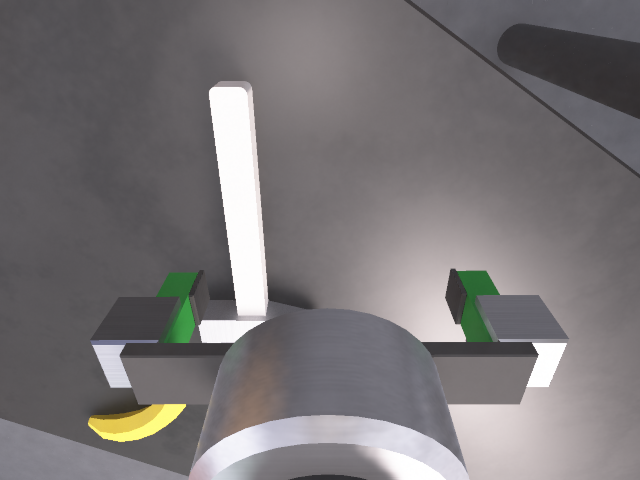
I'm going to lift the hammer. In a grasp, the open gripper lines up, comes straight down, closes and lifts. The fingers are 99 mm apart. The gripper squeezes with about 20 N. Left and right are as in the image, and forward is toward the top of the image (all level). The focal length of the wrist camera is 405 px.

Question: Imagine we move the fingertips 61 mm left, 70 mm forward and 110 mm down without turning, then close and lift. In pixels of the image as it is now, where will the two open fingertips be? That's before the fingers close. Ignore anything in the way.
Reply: (127, 60) and (305, 58)

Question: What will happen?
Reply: The fingers miss it, and close on air.
